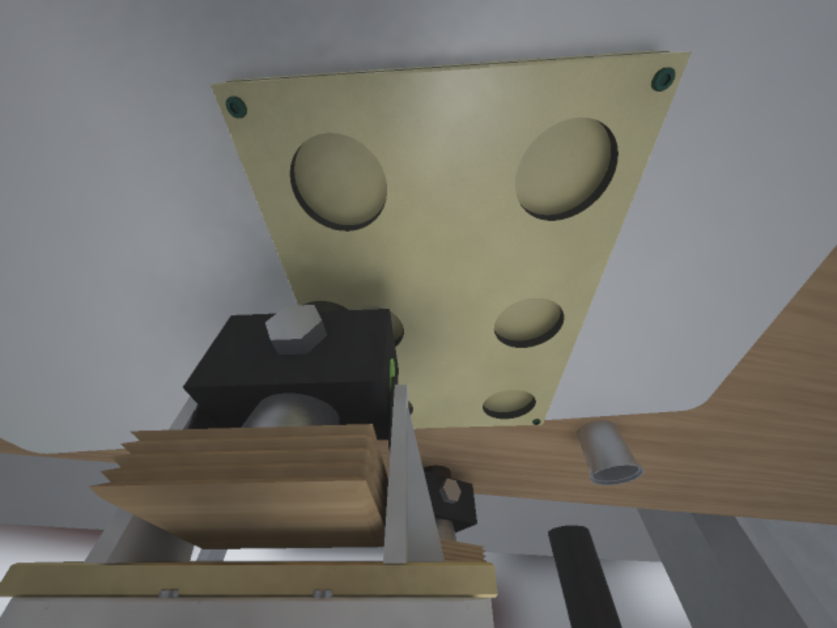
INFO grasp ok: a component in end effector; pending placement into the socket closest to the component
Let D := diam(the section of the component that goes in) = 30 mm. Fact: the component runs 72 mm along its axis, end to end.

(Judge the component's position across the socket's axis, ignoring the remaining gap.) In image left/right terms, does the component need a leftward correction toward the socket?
No
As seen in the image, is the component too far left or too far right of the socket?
Too far left
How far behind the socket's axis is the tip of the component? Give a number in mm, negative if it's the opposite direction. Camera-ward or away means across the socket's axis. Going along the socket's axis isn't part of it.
-8.8
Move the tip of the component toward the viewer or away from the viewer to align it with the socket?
Away
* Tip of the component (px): [327, 327]
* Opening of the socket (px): [370, 331]
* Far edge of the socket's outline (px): [364, 352]
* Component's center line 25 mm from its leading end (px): [312, 374]
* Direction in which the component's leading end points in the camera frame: [0.00, -0.66, 0.75]
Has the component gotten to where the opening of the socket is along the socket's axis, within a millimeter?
No
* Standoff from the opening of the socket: 11.9 mm
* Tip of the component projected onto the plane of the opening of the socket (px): [333, 308]
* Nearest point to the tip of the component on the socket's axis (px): [367, 349]
